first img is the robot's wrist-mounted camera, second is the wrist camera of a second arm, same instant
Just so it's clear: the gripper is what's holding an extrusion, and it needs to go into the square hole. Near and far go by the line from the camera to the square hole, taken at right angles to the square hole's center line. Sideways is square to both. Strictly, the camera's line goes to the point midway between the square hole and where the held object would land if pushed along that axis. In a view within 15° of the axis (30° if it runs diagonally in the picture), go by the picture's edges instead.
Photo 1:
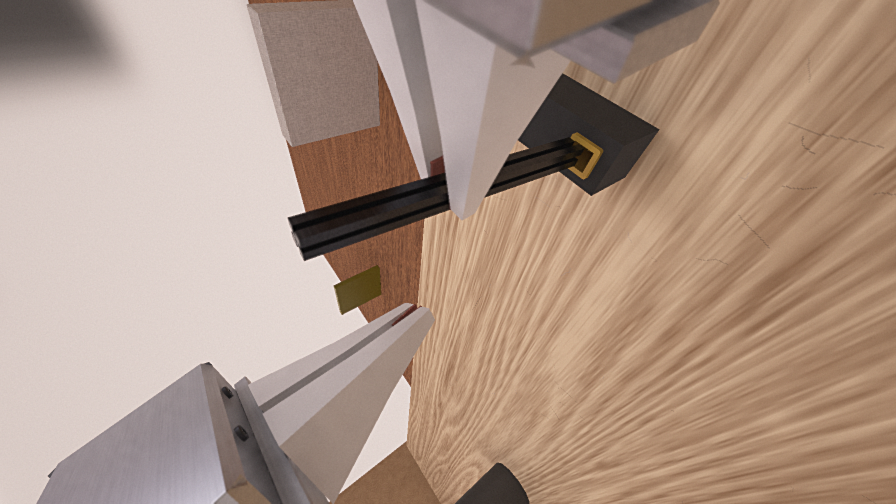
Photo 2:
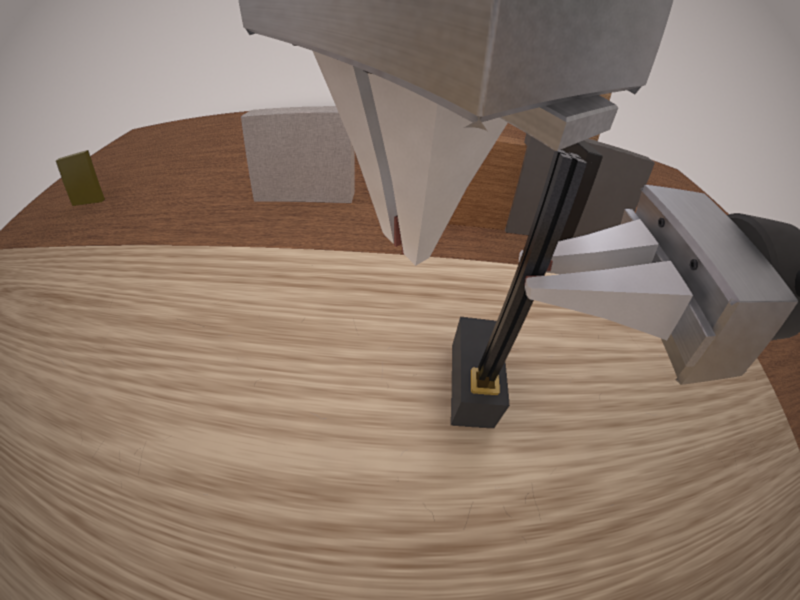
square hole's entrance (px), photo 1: (578, 156)
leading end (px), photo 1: (572, 151)
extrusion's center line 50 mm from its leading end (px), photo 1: (496, 175)
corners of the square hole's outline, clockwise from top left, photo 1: (574, 140), (593, 153), (582, 173), (564, 160)
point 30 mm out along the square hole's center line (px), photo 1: (538, 174)
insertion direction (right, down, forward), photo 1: [0.79, -0.39, 0.47]
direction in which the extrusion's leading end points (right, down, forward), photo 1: [0.82, -0.34, 0.46]
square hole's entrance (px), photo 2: (485, 380)
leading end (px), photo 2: (486, 374)
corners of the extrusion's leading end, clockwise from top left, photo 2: (478, 366), (493, 368), (494, 381), (478, 379)
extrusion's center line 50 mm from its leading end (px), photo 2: (513, 314)
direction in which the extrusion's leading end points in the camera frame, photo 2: [-0.09, 0.74, 0.66]
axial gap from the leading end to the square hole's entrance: 0.5 mm
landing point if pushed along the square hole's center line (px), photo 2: (486, 374)
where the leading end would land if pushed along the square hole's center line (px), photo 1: (572, 151)
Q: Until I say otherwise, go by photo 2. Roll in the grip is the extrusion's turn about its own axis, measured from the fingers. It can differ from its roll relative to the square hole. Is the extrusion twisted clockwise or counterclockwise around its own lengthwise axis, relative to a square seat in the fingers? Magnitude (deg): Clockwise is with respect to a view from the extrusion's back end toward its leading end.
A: 0.0 degrees
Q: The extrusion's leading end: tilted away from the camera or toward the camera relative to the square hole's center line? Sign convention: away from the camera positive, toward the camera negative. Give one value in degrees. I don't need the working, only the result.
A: -3.4
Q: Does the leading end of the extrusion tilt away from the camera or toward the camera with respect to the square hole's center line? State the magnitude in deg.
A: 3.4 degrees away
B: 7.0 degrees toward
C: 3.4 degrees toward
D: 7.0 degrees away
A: C
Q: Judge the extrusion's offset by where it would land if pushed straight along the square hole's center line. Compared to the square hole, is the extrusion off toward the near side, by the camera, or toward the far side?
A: Toward the far side, 4.0 mm.
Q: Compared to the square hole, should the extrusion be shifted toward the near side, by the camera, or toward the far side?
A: Toward the near side, 4.0 mm.
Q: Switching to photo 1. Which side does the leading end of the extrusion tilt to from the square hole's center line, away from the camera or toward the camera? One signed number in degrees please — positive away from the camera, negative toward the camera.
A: -0.6
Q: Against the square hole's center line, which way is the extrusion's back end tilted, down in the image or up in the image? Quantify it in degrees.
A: up, 3.3 degrees
